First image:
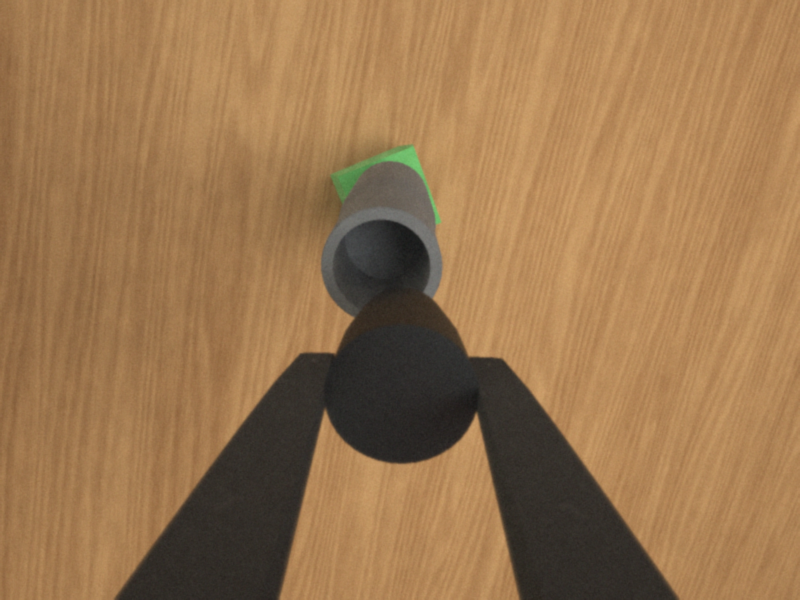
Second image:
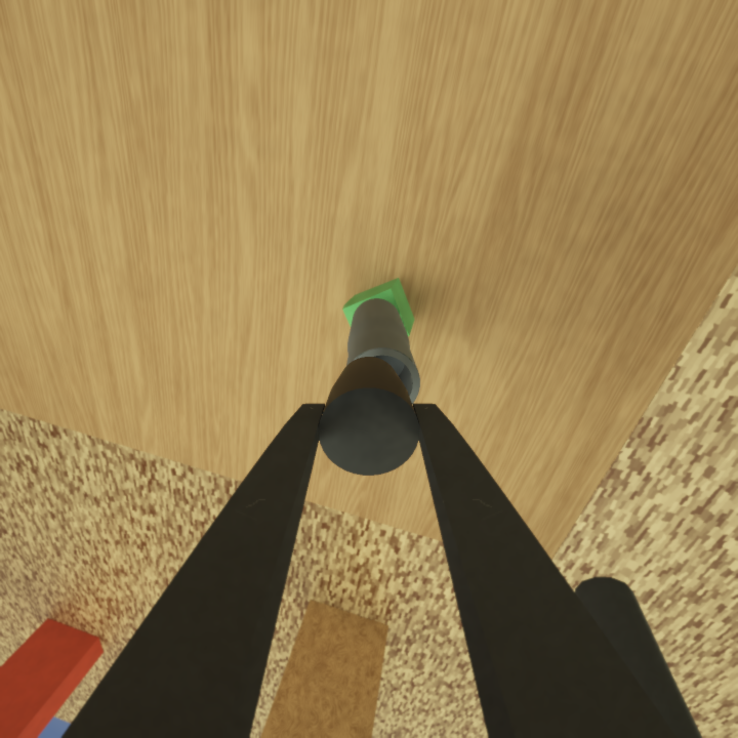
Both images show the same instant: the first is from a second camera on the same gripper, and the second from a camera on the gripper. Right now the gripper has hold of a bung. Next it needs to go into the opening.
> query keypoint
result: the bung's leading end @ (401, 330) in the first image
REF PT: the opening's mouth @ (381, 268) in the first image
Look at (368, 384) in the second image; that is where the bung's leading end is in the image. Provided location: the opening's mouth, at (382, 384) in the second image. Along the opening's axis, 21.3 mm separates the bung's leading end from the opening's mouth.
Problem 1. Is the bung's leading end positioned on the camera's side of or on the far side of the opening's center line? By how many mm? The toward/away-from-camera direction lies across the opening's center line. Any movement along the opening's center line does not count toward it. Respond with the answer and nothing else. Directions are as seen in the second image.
Camera's side, 9 mm
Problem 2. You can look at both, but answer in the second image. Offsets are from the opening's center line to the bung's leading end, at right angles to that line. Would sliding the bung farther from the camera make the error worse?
No
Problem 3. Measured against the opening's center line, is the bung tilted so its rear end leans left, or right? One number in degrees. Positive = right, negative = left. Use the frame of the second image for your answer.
0
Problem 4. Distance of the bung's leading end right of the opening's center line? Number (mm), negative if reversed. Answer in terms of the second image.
-5
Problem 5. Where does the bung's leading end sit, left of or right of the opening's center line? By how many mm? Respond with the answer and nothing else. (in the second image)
Left, 5 mm
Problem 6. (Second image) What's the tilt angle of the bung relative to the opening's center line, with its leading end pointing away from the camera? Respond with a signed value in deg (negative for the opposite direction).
-1
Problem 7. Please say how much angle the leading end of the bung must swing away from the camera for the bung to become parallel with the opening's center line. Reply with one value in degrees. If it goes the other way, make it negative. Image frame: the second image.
1
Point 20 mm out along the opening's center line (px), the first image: (378, 291)
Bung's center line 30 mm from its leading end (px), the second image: (368, 428)
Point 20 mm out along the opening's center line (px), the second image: (383, 405)
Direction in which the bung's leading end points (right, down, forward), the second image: [0.00, -0.36, 0.93]
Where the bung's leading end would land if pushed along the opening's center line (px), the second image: (368, 364)
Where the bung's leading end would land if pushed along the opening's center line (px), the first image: (401, 300)
